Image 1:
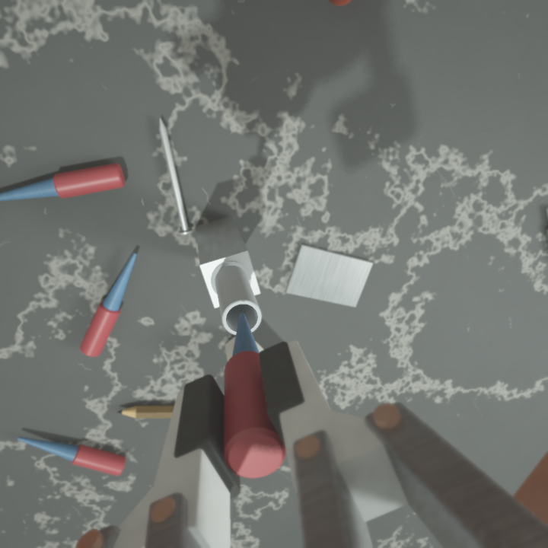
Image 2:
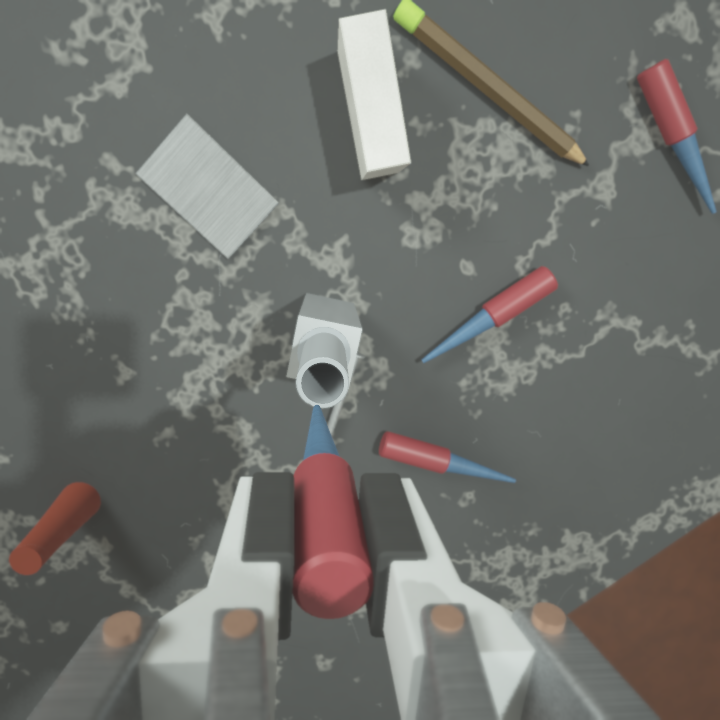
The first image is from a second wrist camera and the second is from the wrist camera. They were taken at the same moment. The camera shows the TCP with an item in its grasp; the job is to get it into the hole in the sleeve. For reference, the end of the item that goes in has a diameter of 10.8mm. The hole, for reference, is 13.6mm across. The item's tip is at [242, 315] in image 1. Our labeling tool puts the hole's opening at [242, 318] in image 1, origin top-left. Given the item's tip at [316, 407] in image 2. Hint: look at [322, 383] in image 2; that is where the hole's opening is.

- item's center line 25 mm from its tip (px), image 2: [320, 446]

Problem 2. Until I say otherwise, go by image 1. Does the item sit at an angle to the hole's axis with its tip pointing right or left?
right

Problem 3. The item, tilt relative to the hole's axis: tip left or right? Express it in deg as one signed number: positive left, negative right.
-4.4

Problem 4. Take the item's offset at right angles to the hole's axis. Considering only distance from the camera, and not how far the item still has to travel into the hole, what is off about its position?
It is too close to the camera

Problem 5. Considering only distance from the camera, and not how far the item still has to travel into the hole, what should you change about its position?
Move it farther from the camera
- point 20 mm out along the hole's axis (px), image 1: [249, 342]
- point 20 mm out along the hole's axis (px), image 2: [321, 403]
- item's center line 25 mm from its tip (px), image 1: [245, 345]
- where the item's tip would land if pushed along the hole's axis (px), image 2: [317, 400]
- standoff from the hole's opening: 7.9 mm
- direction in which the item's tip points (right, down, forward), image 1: [-0.11, -0.32, 0.94]

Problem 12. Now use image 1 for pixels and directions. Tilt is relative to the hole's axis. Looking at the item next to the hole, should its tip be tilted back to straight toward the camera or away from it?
Its tip should be tilted back toward the camera.
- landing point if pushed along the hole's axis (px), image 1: [239, 306]
